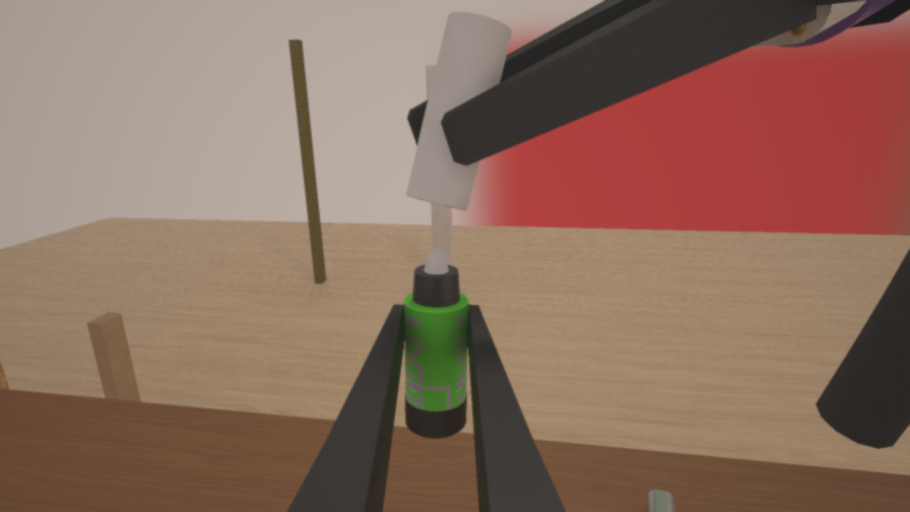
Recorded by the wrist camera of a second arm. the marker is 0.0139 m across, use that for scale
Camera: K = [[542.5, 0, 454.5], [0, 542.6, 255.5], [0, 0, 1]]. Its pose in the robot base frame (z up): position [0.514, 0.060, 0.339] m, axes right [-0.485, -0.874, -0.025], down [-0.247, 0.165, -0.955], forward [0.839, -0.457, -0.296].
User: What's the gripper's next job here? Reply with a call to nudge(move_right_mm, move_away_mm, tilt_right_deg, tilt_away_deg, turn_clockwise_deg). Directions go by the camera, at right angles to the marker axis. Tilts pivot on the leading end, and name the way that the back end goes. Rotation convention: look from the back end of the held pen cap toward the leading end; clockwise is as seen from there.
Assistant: nudge(-0.1, 0.0, -13, -9, 0)
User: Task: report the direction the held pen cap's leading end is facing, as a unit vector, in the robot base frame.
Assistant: [-0.01, 0.31, -0.95]
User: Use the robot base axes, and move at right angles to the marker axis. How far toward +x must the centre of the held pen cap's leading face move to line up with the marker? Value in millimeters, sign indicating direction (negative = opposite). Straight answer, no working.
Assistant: 0
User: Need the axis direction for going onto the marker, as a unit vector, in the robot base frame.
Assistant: [0.02, 0.03, -1.00]
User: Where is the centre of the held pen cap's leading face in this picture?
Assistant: (436, 202)
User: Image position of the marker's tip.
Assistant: (436, 251)
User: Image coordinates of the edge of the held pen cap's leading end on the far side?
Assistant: (435, 200)
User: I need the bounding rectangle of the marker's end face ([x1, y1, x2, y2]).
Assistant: [429, 249, 443, 253]
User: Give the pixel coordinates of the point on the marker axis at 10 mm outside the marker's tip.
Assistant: (436, 216)
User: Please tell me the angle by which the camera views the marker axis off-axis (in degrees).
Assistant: 73°
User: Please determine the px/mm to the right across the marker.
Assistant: 3.6
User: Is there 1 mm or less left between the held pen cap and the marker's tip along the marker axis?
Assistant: No
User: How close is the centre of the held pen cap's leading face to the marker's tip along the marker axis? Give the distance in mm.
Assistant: 14 mm
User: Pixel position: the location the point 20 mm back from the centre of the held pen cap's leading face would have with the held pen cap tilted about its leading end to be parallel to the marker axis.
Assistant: (437, 126)
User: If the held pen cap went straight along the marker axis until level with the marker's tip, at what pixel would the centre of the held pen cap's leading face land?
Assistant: (436, 251)
